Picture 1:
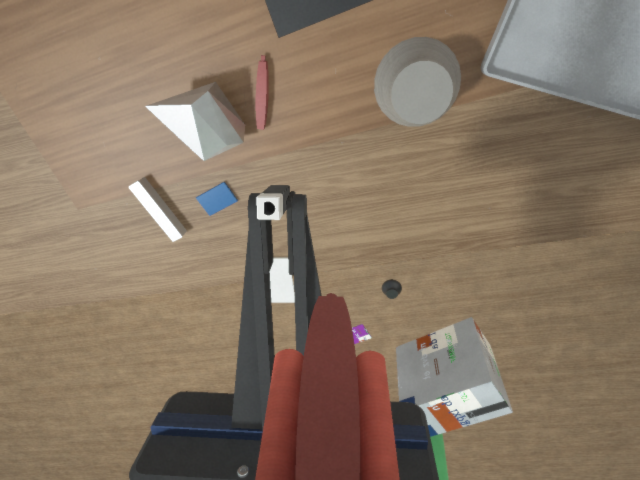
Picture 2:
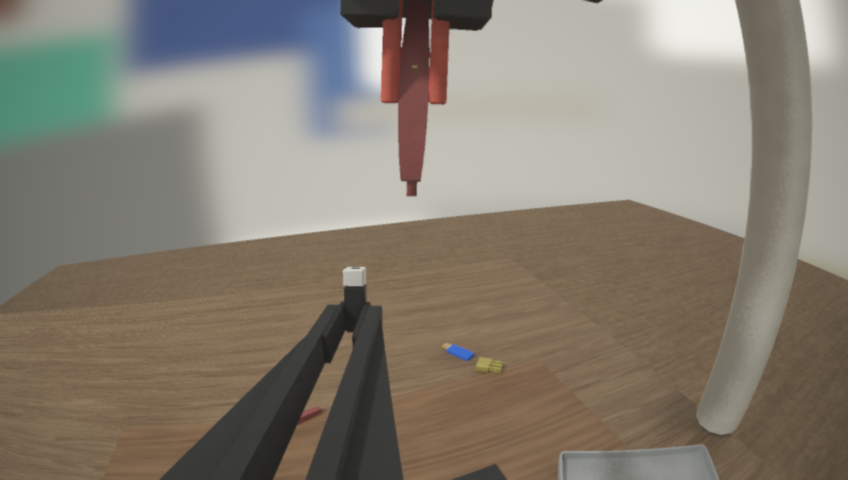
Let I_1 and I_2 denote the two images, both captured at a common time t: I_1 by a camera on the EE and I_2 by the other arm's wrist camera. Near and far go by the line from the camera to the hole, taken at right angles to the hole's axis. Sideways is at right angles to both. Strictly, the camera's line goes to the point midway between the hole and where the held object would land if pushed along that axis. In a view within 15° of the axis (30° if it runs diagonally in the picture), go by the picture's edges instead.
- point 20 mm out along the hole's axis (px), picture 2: [354, 213]
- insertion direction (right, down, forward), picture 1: [0.06, -0.28, 0.96]
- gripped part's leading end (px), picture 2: [410, 196]
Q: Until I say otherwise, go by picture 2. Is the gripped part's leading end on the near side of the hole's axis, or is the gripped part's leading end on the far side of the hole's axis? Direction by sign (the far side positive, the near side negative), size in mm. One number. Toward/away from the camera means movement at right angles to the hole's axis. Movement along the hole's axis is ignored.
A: -20.9
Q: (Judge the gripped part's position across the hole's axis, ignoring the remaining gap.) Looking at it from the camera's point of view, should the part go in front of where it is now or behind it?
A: behind
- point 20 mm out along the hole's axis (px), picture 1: [253, 224]
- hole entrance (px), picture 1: [268, 208]
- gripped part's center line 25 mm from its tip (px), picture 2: [413, 118]
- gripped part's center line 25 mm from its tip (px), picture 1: [329, 352]
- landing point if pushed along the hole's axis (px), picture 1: [334, 265]
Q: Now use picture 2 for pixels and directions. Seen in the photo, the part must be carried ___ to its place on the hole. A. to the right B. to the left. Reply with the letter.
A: B
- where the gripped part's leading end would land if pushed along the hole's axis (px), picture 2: [410, 277]
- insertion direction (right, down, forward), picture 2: [0.00, 1.00, 0.07]
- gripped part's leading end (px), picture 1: [330, 300]
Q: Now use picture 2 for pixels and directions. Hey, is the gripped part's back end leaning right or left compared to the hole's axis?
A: right
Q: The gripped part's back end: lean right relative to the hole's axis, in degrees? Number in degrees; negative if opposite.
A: 2
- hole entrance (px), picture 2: [354, 268]
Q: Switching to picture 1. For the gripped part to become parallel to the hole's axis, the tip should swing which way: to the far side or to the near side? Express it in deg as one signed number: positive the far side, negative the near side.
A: -1
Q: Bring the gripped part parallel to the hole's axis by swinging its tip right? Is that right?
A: yes
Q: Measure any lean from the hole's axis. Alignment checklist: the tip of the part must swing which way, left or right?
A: right
